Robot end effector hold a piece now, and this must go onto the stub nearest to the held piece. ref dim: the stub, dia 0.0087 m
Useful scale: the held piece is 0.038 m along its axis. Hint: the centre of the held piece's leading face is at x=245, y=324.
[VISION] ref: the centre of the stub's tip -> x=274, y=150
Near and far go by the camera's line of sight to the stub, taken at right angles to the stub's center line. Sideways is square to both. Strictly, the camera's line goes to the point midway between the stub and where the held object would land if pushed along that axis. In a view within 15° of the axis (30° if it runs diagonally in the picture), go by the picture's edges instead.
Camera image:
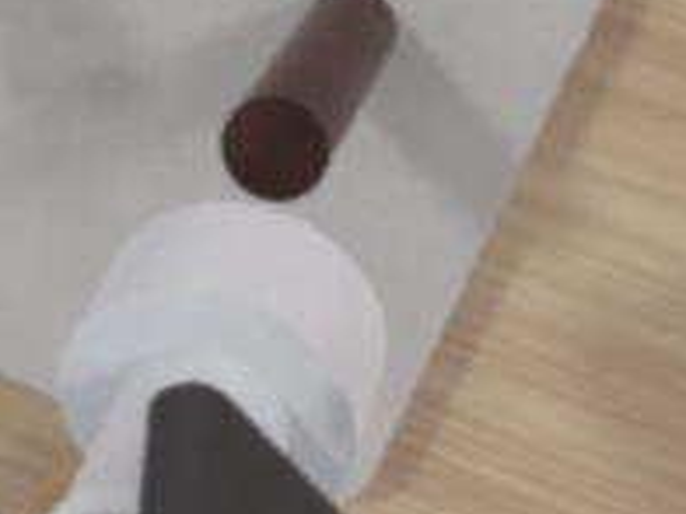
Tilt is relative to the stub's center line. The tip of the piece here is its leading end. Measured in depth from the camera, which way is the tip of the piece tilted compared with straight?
Toward the camera
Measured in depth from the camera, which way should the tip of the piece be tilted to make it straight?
Away from the camera
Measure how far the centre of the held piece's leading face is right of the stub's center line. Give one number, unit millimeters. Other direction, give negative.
5
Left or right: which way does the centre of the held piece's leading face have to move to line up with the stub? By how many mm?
5 mm left
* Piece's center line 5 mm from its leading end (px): x=226, y=368
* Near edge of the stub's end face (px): x=300, y=104
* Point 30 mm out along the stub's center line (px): x=162, y=326
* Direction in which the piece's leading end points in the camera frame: [0.26, -0.64, 0.73]
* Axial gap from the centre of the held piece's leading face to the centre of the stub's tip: 20 mm
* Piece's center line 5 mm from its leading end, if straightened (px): x=226, y=359
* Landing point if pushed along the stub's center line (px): x=308, y=208
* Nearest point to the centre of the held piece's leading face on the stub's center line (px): x=204, y=259
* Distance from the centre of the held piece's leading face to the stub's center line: 5 mm
